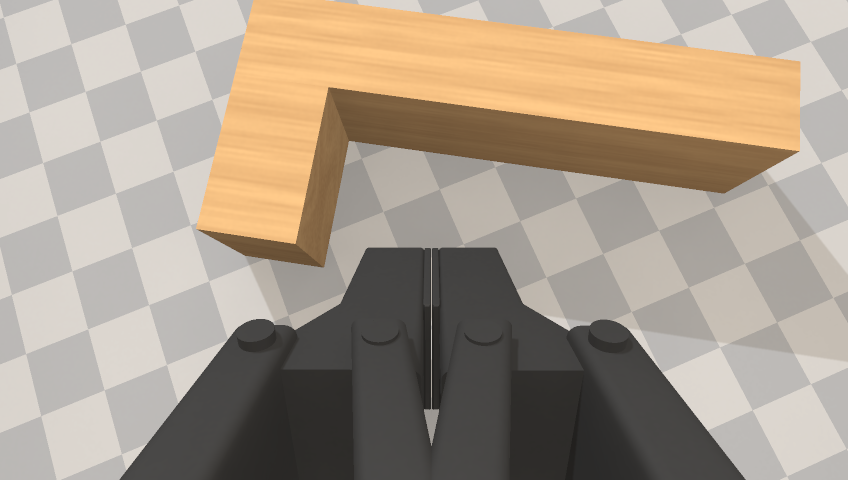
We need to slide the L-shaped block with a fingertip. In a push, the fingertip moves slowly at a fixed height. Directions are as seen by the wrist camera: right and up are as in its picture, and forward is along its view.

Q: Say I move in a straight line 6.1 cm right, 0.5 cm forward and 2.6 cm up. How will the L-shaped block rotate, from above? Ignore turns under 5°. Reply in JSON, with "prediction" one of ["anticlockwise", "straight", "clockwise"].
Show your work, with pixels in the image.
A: The push goes from (431, 297) to (763, 155).
In the image, it goes mostly right.
The center of mass is at (457, 117). Projected to the push's height, it's at (456, 123).
The push's line passes below the center of mass.
Pushing right, below the center of mass, turns it counterclockwise.
Answer: {"prediction": "anticlockwise"}
